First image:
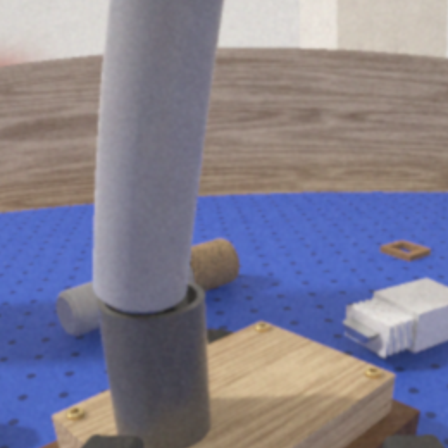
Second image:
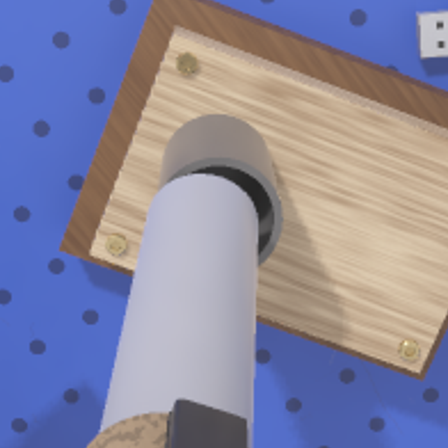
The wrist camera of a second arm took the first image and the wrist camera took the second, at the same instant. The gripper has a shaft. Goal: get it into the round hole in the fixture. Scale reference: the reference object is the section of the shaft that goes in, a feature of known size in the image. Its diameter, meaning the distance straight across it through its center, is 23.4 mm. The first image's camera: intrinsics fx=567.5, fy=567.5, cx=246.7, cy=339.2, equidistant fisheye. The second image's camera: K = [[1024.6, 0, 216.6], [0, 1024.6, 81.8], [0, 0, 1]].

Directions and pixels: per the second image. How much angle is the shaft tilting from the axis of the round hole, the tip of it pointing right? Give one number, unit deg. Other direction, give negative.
3.7

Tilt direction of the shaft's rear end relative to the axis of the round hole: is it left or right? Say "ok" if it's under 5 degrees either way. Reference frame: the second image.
ok

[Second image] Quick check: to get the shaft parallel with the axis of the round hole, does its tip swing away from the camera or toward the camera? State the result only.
away

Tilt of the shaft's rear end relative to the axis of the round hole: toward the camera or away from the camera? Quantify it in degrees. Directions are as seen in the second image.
11.7 degrees away

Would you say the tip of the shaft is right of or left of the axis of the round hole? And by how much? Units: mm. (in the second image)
3.3 mm left

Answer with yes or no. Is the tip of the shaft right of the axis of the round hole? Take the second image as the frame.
no
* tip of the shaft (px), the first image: [139, 292]
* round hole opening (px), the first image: [150, 296]
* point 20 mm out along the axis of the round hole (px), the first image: [144, 220]
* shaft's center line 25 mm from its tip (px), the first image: [145, 199]
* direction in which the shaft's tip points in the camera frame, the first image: [-0.15, 0.81, 0.56]
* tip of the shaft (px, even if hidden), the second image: [203, 218]
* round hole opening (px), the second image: [218, 219]
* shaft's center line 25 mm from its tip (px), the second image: [194, 286]
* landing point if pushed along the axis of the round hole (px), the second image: [203, 214]
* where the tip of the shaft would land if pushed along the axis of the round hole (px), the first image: [140, 300]

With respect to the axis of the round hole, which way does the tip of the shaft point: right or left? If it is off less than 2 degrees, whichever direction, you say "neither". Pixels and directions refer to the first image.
left

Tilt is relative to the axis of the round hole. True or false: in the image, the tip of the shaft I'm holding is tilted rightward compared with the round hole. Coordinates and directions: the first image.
False

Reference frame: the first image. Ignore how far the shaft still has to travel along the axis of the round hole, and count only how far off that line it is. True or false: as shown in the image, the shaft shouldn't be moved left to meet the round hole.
True
